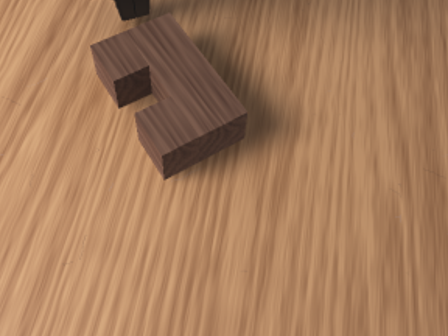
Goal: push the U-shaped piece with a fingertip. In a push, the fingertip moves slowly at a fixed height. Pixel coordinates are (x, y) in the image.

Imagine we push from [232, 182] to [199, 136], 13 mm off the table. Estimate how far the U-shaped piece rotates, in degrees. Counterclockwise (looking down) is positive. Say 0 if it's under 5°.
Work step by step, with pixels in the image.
In the image, it goes mostly up.
The center of mass is at [170, 90].
The push's line passes through the center of mass.
Pushing up, through the center of mass, slides it with almost no turn.
Answer: 0
